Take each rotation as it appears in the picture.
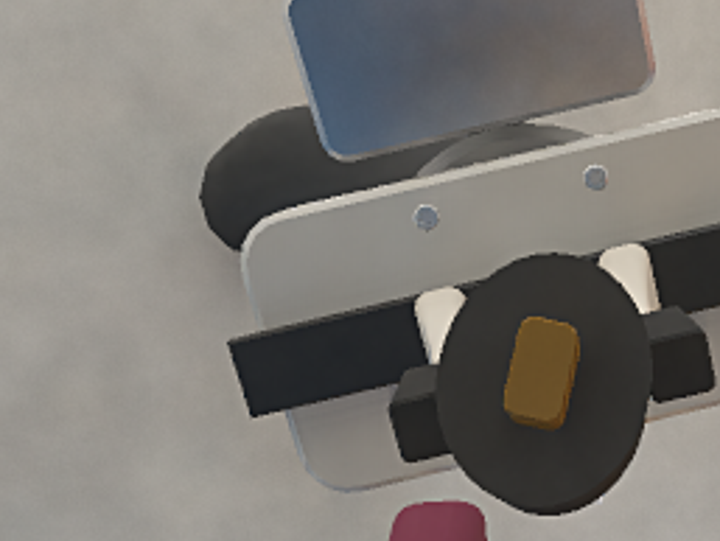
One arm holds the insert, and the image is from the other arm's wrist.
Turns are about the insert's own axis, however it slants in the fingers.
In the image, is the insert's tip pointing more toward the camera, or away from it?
toward
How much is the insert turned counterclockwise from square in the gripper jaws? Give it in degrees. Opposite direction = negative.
-26
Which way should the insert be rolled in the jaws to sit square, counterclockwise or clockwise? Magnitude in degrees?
counterclockwise, 26°
